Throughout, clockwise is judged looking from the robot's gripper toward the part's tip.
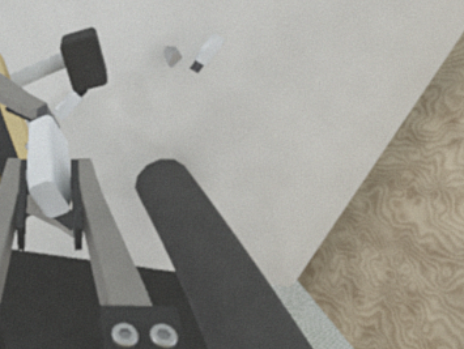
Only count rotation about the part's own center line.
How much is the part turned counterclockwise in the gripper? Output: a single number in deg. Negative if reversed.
+27
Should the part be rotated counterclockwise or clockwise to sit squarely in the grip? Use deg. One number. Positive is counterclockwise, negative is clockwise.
-27
